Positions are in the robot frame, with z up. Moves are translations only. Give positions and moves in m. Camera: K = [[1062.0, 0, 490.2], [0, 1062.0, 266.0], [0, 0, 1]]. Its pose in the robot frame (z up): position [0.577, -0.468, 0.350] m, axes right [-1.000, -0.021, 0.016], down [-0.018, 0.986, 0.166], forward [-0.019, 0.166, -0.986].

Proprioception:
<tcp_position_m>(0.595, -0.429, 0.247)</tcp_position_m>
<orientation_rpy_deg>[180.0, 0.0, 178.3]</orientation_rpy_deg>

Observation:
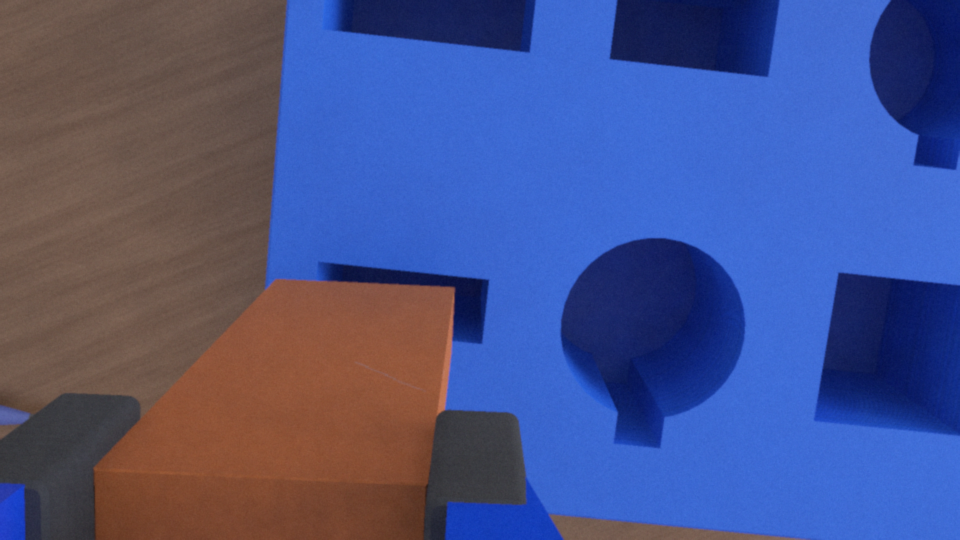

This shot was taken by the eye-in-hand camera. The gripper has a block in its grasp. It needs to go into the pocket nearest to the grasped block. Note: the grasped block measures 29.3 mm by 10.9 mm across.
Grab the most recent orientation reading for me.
[180.0, 0.0, 178.3]
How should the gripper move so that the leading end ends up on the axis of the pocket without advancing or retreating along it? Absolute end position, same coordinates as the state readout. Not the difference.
(0.590, -0.429, 0.247)
